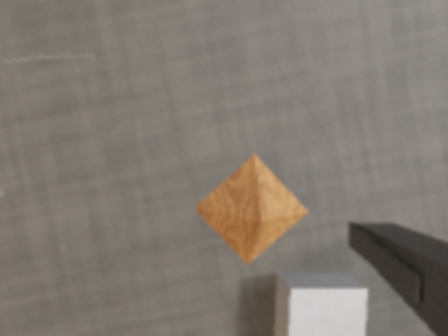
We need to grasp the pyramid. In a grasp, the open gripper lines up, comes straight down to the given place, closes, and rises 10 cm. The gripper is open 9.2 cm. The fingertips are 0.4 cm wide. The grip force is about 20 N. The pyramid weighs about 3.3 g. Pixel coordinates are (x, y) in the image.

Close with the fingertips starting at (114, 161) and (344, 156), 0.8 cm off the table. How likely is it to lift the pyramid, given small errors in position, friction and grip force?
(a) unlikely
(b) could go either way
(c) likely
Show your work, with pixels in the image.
Way in: clear.
Between the pads: nothing. They close 0.8 cm short of it.
Answer: a
